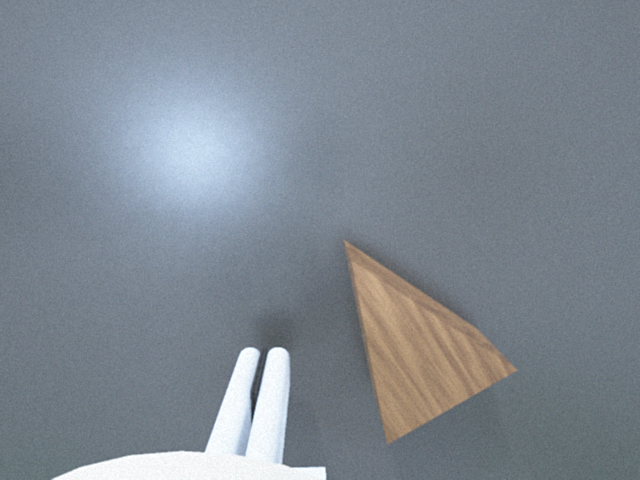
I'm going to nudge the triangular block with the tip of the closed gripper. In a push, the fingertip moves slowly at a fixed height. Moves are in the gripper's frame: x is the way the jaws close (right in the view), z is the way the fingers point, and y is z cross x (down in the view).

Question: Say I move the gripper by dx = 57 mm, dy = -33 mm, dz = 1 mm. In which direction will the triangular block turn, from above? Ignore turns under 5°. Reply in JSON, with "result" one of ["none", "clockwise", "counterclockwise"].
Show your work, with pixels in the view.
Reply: The push goes from (265, 369) to (427, 282).
In the view, it goes mostly right.
The center of mass is at (408, 340).
The push's line passes above the center of mass.
Pushing right, above the center of mass, turns it clockwise.
Answer: {"result": "clockwise"}
